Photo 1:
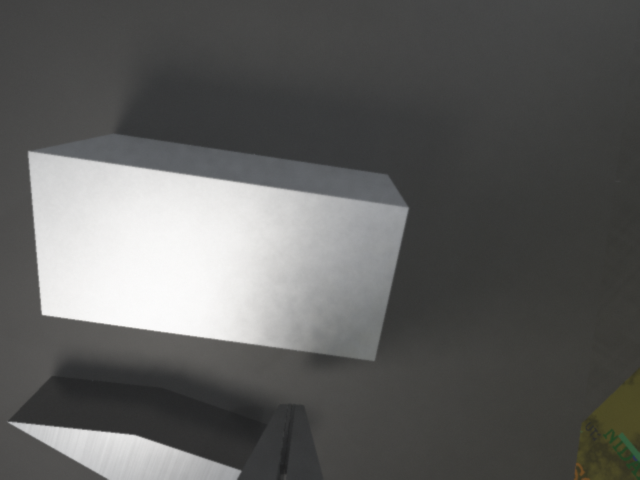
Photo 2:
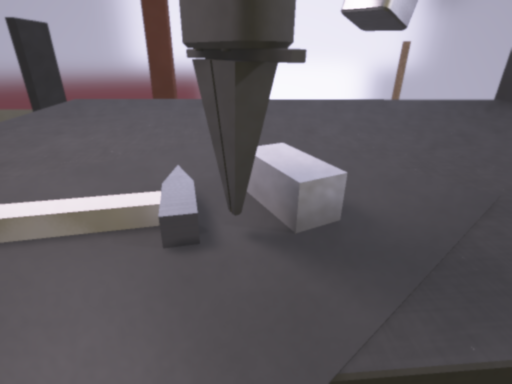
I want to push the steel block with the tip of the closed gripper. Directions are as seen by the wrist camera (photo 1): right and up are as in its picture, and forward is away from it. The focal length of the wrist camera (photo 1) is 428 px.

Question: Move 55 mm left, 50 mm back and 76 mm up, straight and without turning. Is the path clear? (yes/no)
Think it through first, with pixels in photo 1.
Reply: Path of the gripper's tip: (292, 408) to (62, 186)
Height above the table: 18 mm to 42 mm
After 50 mm, a finger hits the steel block at (216, 338).
Answer: no
